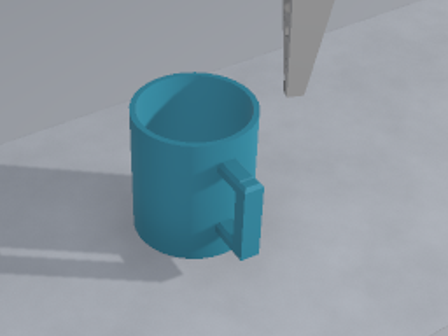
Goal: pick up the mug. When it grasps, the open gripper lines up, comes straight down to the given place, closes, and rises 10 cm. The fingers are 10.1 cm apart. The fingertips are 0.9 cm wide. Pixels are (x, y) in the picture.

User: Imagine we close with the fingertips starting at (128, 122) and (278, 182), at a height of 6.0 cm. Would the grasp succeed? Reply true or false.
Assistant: true
